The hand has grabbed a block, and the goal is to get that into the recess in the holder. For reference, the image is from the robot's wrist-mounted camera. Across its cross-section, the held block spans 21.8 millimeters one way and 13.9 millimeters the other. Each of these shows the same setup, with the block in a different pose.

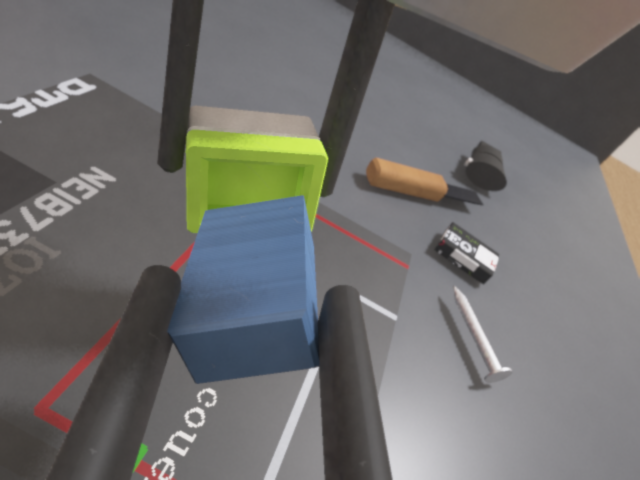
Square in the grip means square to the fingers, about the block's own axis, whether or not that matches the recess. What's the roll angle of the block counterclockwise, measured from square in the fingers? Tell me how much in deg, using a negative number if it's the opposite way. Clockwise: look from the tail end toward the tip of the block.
19
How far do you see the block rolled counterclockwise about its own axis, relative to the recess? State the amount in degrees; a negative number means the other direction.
19
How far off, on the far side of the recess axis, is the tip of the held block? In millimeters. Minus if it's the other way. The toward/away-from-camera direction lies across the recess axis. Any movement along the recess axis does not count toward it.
-2.5
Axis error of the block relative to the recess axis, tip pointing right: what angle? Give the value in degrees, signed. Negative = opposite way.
9
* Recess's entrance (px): (255, 195)
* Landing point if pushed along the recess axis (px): (255, 187)

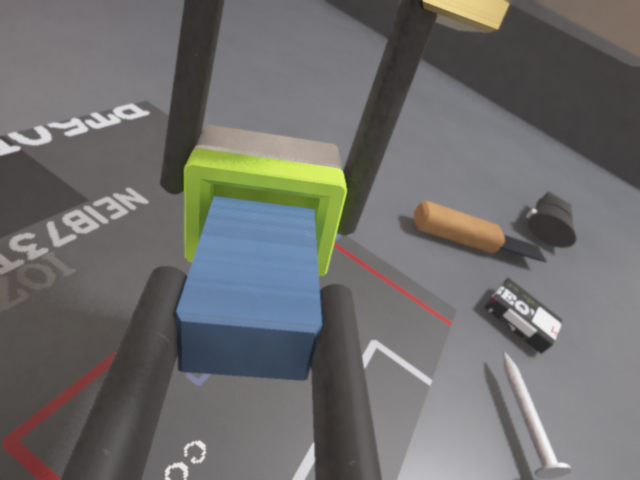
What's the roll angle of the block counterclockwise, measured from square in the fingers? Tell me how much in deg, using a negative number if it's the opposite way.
0
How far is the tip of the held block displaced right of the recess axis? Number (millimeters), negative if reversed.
0.0
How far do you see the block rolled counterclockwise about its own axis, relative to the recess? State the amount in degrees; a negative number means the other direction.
0
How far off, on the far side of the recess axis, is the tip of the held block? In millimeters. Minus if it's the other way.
0.0
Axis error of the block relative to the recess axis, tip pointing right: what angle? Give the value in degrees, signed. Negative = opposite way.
0
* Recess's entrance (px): (262, 226)
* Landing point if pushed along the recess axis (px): (262, 226)

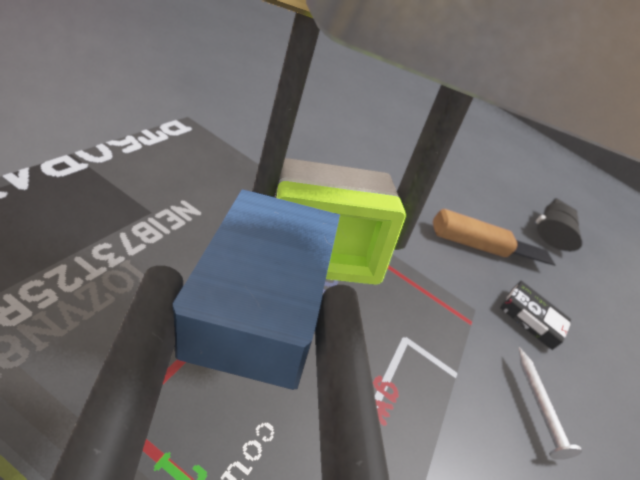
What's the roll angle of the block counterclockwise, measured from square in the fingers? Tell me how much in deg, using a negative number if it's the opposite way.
-1
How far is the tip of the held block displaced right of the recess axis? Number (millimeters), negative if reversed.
-11.5
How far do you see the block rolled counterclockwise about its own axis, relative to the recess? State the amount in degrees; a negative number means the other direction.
-1
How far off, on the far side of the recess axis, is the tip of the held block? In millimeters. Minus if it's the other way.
-16.7
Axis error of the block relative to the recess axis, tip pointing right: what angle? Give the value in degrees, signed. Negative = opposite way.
12
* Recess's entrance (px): (334, 244)
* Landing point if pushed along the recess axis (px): (288, 194)

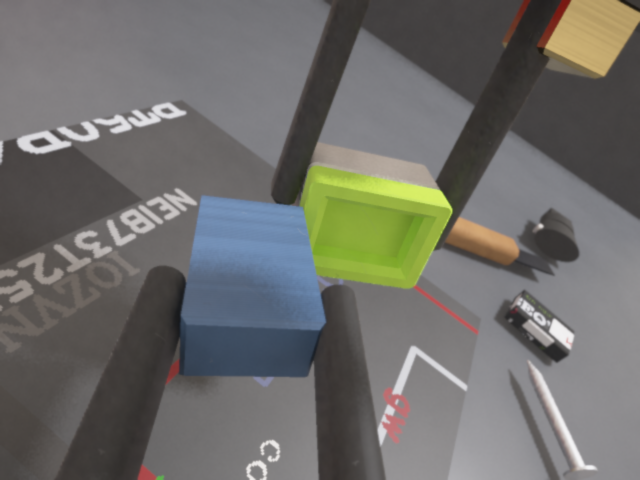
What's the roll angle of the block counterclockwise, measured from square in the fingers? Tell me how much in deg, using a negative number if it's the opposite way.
-2
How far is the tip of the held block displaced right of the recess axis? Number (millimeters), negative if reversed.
-27.5
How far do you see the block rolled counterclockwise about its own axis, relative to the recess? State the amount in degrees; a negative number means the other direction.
2
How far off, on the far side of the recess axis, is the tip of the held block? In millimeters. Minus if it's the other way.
-8.8
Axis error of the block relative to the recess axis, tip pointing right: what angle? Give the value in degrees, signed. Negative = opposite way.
-4
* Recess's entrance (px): (368, 241)
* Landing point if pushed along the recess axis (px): (250, 221)

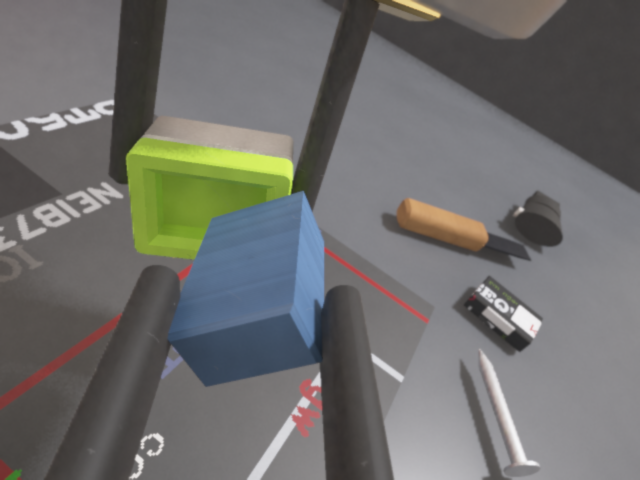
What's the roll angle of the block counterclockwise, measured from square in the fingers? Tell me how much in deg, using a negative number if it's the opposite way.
29
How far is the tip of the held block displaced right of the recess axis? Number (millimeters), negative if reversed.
13.6
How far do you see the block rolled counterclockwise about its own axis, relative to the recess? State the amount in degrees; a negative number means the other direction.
29
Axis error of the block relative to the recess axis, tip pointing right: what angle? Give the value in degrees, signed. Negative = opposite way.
3
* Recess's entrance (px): (209, 216)
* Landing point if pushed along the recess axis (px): (269, 224)
